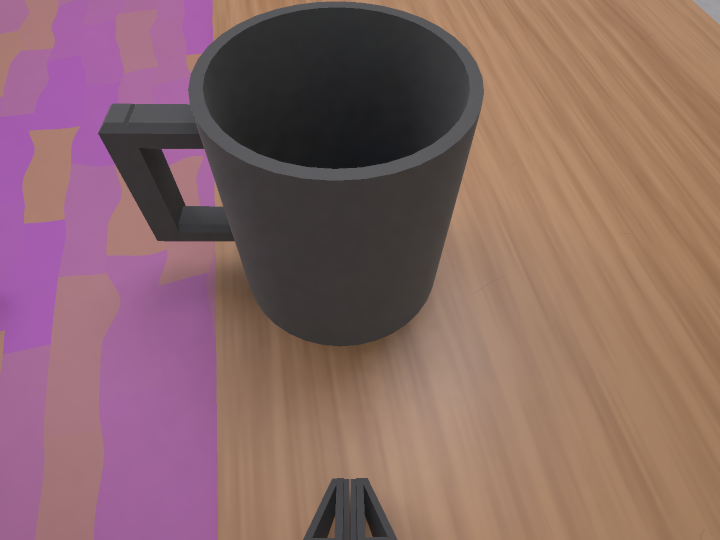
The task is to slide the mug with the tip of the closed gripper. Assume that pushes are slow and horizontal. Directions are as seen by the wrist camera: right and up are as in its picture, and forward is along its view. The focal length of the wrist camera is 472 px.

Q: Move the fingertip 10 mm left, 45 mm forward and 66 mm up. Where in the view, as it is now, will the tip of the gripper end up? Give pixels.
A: [326, 263]

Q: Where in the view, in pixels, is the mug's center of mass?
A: [322, 200]

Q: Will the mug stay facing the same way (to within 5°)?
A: Yes
